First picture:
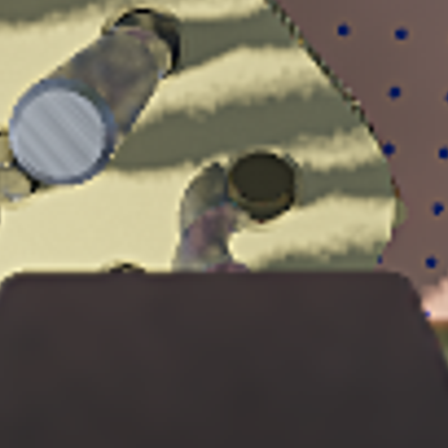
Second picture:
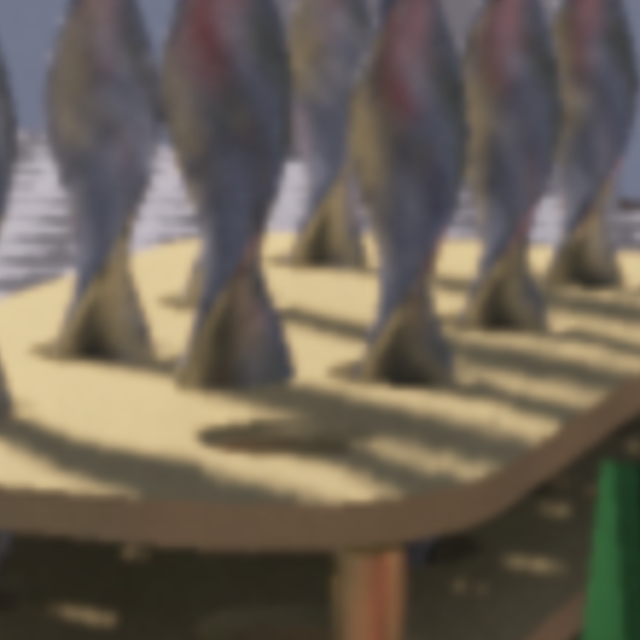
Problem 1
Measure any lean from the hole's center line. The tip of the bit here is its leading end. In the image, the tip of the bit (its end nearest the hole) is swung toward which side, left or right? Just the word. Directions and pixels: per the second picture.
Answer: right
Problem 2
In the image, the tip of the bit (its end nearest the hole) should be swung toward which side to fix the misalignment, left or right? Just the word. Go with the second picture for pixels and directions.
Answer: left
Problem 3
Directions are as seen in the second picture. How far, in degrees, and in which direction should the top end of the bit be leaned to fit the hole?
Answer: 2.0° to the right
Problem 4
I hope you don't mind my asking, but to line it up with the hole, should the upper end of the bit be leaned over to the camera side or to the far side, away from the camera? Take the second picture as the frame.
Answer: Far side
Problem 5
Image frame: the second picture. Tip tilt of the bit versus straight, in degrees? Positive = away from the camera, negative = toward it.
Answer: +3.3°
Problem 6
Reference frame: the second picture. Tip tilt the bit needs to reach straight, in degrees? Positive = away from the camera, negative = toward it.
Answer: -3.3°
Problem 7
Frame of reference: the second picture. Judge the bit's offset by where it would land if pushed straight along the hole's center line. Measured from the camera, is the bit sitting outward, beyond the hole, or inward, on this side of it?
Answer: Outward
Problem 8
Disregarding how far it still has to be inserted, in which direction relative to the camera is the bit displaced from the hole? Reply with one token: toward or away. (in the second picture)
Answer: away
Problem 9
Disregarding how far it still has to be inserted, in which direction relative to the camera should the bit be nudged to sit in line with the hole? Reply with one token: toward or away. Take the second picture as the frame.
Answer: toward
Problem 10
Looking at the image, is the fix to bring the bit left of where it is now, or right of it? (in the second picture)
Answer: The fix is to bring it right.
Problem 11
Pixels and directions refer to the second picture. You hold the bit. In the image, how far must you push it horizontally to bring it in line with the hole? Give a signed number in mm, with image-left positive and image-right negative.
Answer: -3.7 mm
